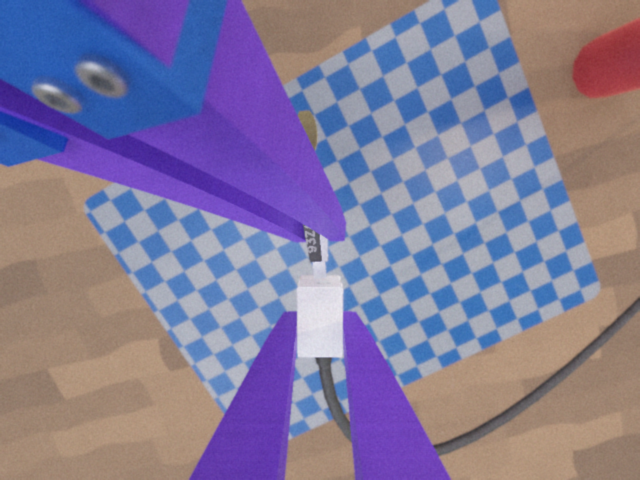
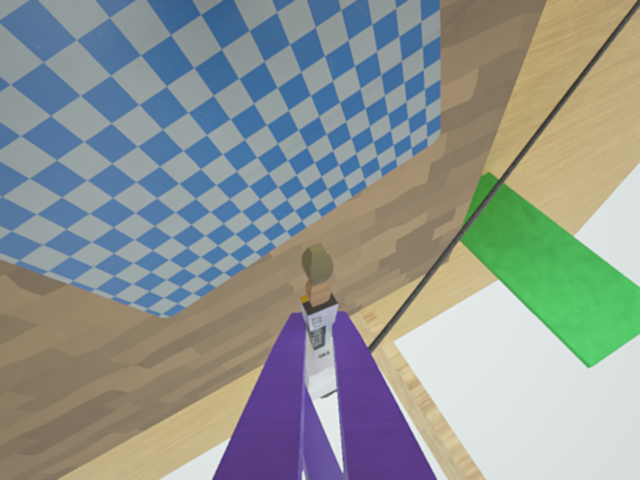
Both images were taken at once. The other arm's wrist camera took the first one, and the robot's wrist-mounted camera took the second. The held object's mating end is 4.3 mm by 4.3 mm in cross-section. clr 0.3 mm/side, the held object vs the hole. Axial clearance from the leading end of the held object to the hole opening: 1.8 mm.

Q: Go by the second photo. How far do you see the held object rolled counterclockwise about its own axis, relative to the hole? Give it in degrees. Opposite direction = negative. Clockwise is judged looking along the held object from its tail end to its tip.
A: -2
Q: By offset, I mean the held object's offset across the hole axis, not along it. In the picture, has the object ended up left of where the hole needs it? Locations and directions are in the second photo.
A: Yes
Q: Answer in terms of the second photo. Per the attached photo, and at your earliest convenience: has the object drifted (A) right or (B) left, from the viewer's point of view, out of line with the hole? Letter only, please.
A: B
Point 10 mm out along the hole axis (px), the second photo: (323, 337)
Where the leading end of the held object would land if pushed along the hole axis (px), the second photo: (319, 351)
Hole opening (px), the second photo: (321, 350)
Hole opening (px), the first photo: (323, 281)
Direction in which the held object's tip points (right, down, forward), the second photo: [0.01, 0.70, 0.71]
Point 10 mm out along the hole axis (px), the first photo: (323, 254)
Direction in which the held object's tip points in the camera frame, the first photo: [0.09, 0.99, 0.12]
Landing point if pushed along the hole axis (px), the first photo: (320, 281)
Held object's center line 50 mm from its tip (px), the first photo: (306, 133)
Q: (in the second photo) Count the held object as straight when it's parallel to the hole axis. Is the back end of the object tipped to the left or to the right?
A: left
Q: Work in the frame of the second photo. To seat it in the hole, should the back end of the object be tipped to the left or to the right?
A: right
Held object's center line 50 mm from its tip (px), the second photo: (317, 266)
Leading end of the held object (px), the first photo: (320, 277)
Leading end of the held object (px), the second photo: (319, 349)
